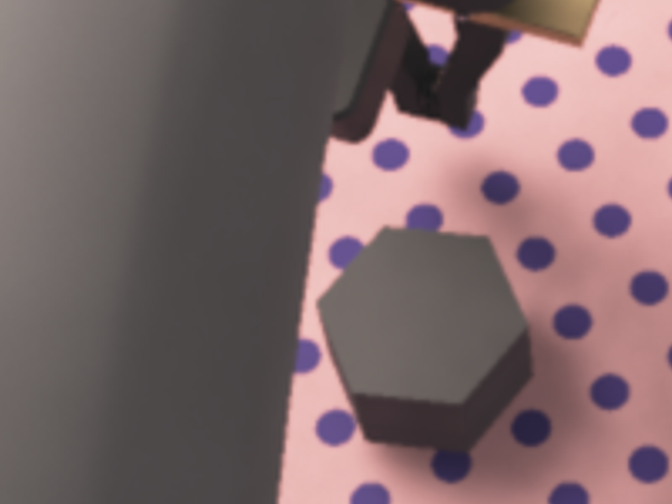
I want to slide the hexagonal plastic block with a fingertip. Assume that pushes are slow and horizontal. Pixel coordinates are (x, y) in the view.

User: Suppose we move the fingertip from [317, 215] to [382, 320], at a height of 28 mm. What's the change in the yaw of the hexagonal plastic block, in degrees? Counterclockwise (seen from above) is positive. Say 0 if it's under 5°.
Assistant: 19

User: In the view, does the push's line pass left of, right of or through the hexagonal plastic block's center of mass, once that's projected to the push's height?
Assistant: Left of it
